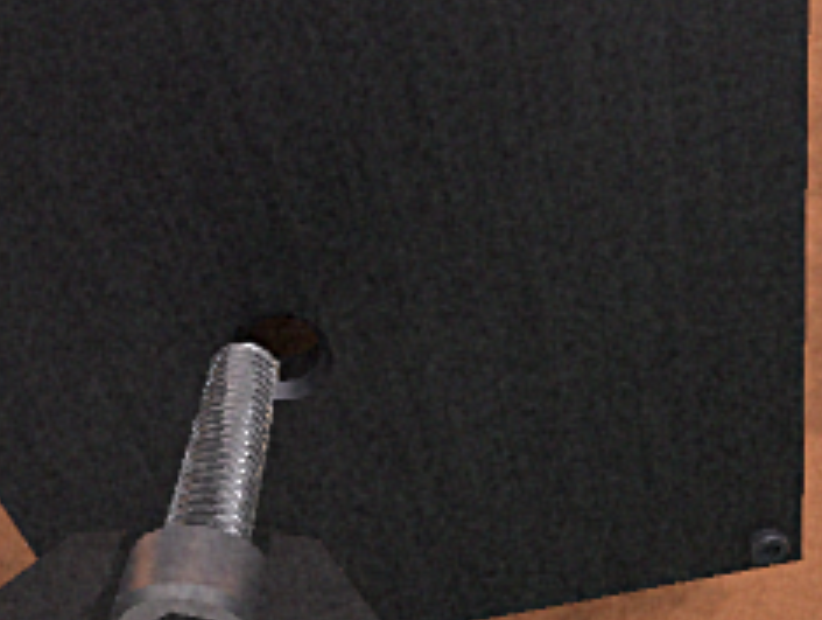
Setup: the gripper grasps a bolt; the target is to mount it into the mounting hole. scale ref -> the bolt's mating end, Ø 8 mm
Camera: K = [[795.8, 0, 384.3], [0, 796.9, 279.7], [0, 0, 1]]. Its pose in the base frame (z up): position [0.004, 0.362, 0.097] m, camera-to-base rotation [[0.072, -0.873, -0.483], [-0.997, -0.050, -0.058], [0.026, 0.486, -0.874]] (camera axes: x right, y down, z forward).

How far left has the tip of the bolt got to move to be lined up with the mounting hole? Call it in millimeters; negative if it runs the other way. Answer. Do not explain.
-4

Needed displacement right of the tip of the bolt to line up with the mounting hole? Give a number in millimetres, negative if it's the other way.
4

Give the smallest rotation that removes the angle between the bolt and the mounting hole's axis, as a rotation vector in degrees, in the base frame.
[1, 6, 0]

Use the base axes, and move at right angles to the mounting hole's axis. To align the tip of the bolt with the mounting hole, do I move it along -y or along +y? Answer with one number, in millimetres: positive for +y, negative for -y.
-4

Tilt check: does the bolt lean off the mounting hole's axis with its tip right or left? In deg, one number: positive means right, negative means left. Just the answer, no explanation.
1

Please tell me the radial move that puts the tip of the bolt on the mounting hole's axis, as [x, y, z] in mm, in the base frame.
[-0.2, -3.8, 0.0]

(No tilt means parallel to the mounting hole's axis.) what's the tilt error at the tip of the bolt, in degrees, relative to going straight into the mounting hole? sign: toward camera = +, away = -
+6°

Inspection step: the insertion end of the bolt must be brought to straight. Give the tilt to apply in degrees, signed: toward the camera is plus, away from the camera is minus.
-6°

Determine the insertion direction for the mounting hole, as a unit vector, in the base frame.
[0.00, 0.00, -1.00]

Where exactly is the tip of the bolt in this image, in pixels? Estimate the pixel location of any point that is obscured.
[245, 367]

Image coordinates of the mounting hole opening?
[280, 357]

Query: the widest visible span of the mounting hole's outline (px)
79 px

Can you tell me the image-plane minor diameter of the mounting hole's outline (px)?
64 px

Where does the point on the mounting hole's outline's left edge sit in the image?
[241, 351]

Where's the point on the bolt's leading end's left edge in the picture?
[212, 361]

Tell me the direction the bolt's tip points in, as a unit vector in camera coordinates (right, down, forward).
[0.01, -0.57, 0.82]

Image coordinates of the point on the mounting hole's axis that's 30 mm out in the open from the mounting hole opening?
[249, 557]

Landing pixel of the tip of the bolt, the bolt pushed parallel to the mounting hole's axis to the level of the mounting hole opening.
[248, 355]

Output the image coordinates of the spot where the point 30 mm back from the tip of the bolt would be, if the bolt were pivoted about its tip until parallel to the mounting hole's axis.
[199, 578]

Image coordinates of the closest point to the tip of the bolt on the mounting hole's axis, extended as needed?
[278, 370]
